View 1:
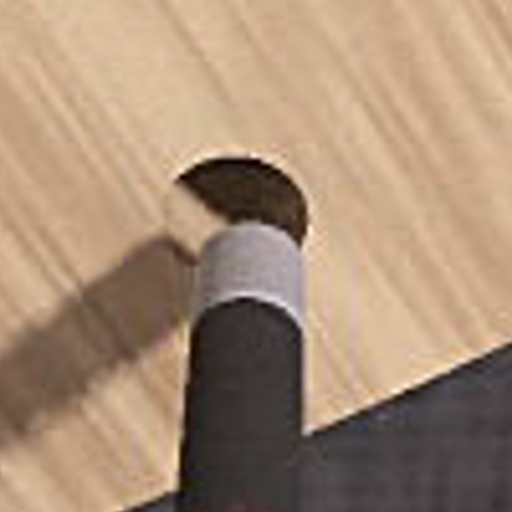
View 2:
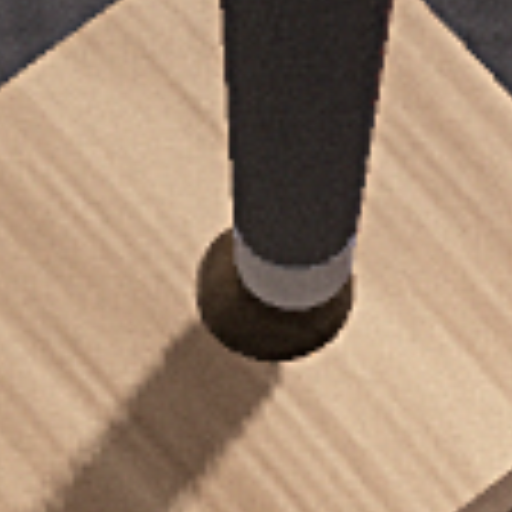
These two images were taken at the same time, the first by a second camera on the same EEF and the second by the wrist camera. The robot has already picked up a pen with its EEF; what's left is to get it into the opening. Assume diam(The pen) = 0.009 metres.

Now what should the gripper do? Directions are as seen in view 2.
Move the pen 1 mm to the left. Then guide it straight in.
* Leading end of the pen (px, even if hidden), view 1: [250, 262]
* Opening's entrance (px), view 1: [234, 219]
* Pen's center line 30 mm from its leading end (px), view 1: [240, 479]
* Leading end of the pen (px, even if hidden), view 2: [294, 257]
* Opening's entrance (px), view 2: [274, 287]
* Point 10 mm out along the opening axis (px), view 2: [276, 252]
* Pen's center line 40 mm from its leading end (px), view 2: [303, 66]
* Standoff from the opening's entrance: 7 mm
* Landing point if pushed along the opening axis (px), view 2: [292, 283]
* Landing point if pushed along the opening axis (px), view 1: [251, 217]
